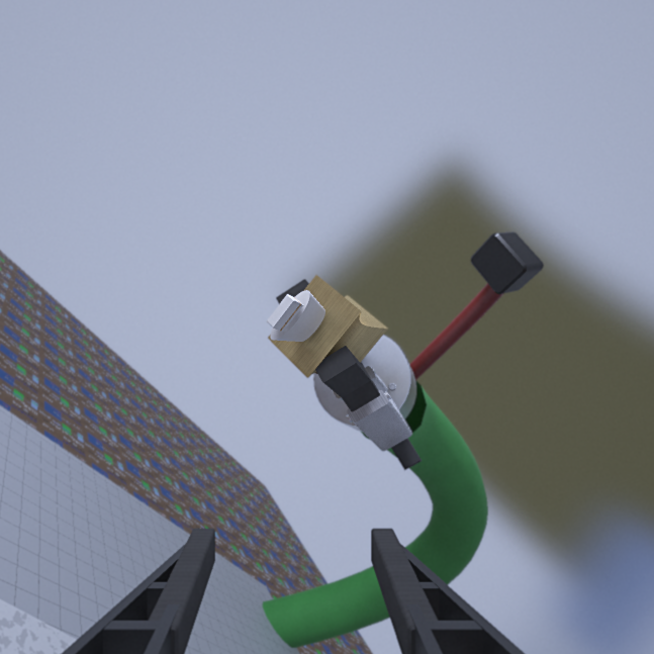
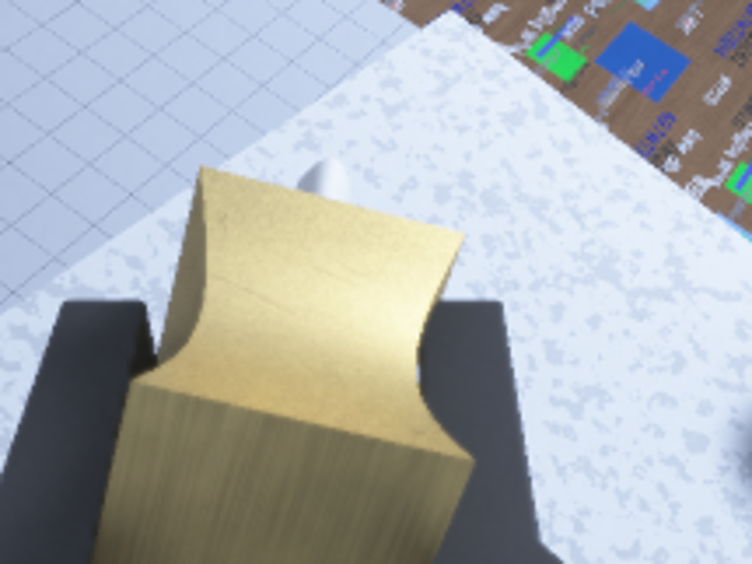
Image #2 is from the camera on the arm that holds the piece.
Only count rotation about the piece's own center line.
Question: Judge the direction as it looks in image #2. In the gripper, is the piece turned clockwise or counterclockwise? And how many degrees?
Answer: clockwise, 16°

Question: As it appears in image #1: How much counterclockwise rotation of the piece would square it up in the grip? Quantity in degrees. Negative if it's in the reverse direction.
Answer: -16

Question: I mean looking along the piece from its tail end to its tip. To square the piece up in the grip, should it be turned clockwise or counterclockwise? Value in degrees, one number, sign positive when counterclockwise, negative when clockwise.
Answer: 16

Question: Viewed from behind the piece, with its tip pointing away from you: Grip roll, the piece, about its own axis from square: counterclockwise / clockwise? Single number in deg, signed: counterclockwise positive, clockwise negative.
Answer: -16
